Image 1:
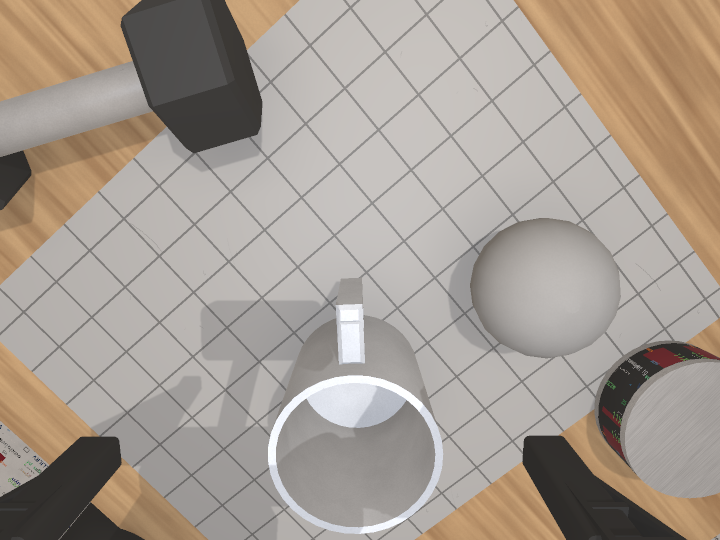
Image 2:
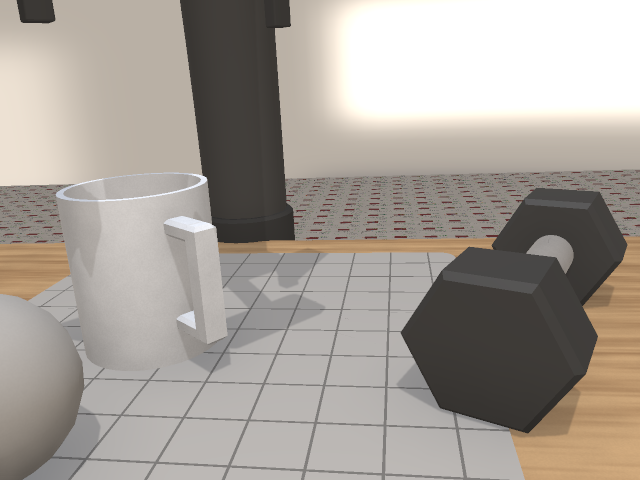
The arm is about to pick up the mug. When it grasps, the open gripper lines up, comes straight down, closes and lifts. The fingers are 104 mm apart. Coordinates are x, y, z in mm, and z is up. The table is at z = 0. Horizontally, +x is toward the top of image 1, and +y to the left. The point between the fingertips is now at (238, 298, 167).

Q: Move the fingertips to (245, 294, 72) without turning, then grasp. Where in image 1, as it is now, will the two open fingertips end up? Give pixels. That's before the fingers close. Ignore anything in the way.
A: (233, 318) and (460, 318)

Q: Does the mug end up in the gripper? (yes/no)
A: yes
